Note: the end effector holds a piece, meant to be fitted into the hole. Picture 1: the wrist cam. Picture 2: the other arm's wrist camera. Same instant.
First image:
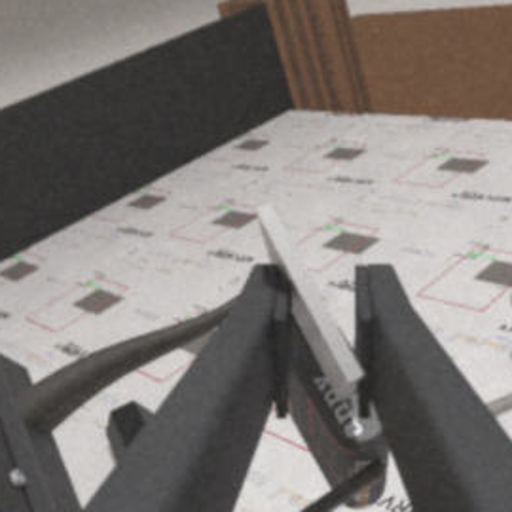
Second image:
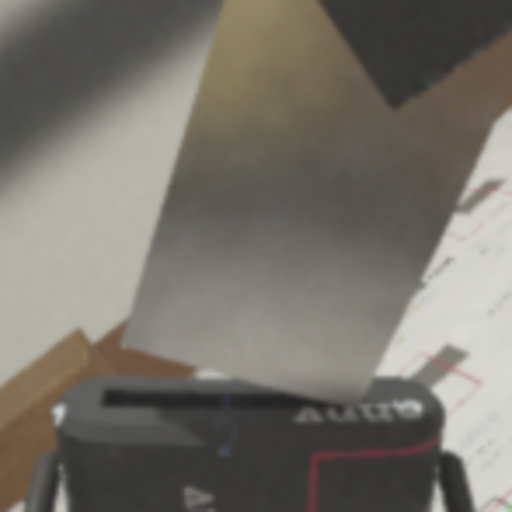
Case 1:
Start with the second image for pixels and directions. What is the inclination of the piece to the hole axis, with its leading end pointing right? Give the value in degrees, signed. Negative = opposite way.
-17
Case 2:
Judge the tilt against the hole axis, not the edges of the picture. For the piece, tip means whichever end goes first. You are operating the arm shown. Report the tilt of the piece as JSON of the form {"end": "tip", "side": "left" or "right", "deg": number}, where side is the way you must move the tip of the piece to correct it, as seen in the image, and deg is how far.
{"end": "tip", "side": "right", "deg": 17}
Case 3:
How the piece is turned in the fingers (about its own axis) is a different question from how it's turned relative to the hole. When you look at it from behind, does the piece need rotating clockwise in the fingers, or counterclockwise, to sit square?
clockwise
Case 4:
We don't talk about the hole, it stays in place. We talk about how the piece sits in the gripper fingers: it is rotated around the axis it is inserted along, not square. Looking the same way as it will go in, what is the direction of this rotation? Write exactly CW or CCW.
CCW
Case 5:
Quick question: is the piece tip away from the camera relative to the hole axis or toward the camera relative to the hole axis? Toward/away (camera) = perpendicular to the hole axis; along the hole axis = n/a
toward
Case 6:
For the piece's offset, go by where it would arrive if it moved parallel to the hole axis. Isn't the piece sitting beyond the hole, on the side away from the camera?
No
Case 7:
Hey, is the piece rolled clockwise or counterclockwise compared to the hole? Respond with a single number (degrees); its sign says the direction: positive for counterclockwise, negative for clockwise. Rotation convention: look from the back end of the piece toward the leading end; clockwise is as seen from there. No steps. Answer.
-2
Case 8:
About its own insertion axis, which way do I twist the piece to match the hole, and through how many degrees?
Counterclockwise, through 2 degrees.
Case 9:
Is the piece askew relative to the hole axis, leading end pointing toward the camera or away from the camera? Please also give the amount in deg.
9 degrees away
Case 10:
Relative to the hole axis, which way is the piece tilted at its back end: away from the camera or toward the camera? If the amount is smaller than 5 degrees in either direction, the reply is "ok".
toward
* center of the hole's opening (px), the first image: x=315, y=338
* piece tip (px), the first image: x=313, y=338
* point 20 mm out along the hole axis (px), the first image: x=312, y=304
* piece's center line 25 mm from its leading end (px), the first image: x=312, y=327
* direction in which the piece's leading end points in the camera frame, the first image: [0.00, 0.26, 0.97]
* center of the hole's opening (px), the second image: x=226, y=399
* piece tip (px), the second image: x=241, y=372
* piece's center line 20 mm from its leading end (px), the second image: x=285, y=263
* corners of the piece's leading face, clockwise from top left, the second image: x=124, y=331, x=355, y=394, x=356, y=409, x=120, y=345
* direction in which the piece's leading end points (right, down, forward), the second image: [-0.30, 0.88, 0.36]
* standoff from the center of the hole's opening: 5.7 mm
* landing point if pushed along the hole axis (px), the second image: x=241, y=405
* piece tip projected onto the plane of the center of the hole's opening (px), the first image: x=313, y=347
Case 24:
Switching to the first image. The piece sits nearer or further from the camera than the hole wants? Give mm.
Nearer, 2.7 mm.
